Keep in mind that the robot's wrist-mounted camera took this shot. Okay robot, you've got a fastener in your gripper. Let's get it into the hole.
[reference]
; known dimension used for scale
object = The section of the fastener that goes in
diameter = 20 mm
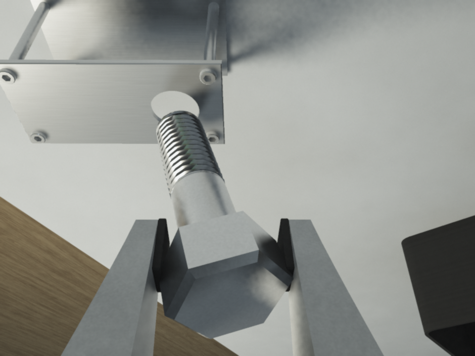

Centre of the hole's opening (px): (174, 109)
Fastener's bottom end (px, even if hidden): (179, 130)
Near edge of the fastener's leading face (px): (180, 111)
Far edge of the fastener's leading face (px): (177, 148)
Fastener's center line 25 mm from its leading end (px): (189, 164)
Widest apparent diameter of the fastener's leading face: 43 px
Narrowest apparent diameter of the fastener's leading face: 37 px
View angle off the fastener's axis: 32.0°
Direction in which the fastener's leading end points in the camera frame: [-0.26, -0.59, 0.76]
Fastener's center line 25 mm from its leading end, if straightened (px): (173, 176)
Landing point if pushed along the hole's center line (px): (181, 115)
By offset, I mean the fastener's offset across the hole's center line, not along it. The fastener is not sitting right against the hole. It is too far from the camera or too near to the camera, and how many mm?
Too far from the camera, by 2 mm.
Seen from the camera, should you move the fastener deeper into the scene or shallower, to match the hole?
Shallower
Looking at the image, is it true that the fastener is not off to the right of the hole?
No
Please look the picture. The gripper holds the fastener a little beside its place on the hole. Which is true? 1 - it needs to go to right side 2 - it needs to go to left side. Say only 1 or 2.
2
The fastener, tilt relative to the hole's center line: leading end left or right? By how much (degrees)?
12.5° left
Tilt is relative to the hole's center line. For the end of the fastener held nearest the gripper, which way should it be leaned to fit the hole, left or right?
left
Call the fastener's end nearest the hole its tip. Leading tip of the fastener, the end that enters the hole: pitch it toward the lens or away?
Toward the lens
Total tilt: 20.2°
